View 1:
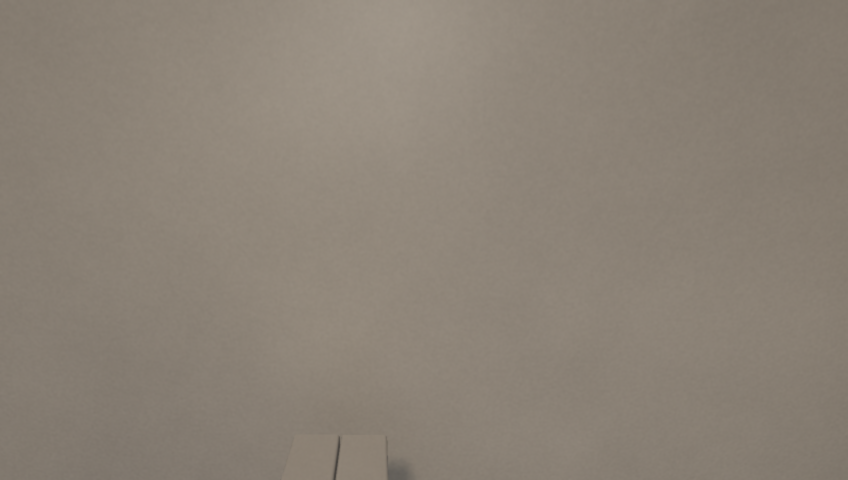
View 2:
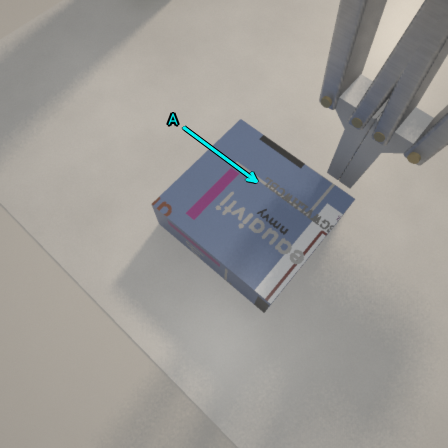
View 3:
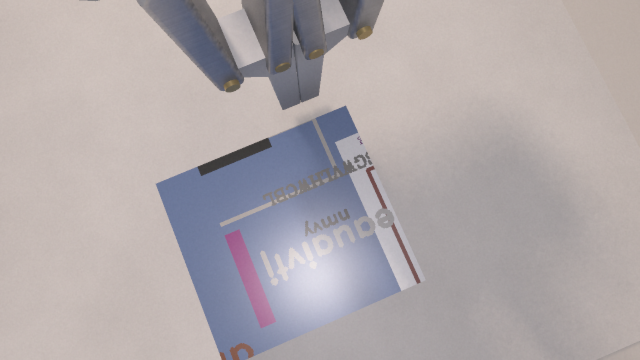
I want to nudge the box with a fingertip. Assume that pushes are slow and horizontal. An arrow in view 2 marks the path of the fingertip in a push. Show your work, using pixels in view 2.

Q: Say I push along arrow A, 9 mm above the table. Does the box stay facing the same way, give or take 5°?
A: Center of mass: (252, 212)
Path: (184, 127) to (255, 181)
Looking along the push, its line passes 16 mm left of the center of mass.
Pushing on the left turns it clockwise.
Answer: No.
